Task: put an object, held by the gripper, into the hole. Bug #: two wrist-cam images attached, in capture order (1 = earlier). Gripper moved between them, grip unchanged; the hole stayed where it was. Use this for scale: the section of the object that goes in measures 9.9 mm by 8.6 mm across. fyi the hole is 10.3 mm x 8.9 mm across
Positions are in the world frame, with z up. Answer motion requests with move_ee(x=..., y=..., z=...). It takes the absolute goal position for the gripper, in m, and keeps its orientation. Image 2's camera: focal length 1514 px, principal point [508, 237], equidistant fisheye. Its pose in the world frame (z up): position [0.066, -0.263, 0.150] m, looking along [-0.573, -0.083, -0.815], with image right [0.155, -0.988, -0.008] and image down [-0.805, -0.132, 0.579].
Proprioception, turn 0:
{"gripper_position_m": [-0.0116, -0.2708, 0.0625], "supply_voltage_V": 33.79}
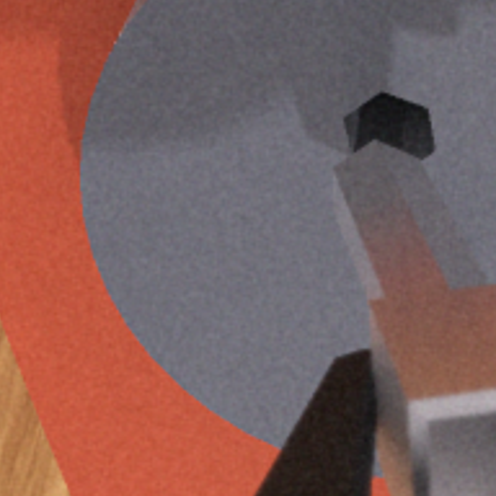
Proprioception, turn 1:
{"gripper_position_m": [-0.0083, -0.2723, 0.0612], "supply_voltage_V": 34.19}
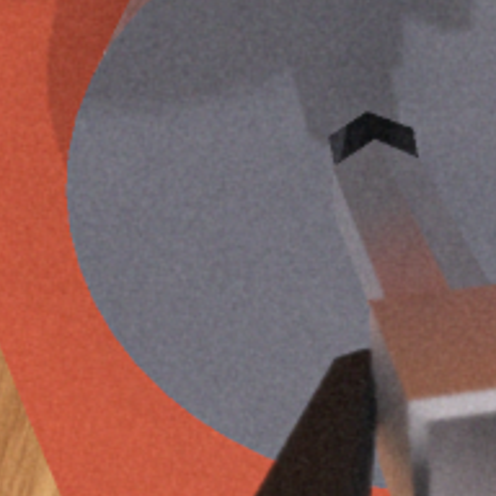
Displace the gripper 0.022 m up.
move_ee(x=-0.0083, y=-0.2723, z=0.0832)
